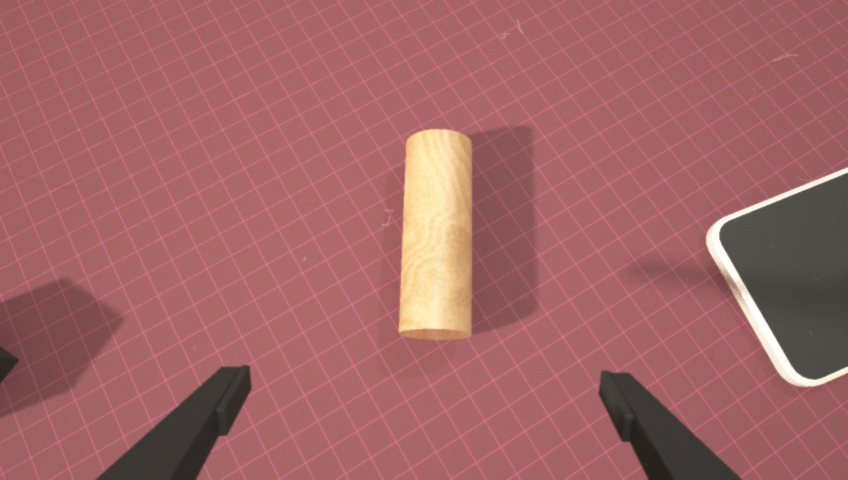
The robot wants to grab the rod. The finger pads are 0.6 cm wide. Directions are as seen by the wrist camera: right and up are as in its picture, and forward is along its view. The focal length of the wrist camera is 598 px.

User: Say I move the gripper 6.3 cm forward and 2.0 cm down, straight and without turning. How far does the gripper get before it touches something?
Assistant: All the way
